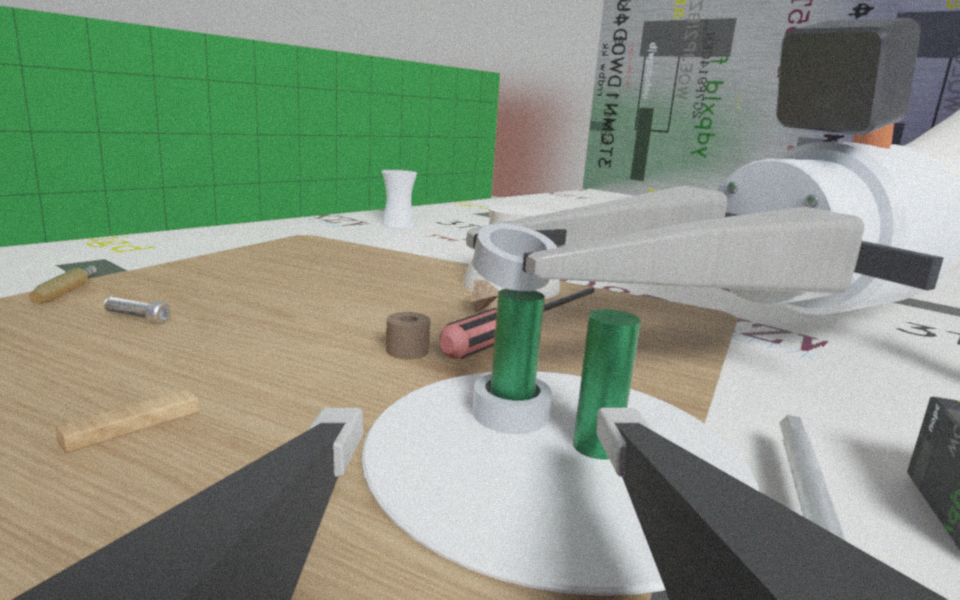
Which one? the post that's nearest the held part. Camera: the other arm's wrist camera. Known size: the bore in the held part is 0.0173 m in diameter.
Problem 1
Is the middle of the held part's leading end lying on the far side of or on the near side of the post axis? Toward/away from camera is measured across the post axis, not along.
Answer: Far side

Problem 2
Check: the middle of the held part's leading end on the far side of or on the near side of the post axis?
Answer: Far side

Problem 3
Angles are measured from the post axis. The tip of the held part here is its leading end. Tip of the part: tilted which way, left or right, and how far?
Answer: 10° to the left

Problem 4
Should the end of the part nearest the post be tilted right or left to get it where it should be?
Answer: right

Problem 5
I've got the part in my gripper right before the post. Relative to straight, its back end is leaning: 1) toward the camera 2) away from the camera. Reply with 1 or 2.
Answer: 1
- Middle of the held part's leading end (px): [510, 269]
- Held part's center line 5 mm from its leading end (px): [514, 255]
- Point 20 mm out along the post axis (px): [527, 226]
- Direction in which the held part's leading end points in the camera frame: [-0.21, 0.83, 0.52]
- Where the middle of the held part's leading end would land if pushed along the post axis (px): [509, 288]
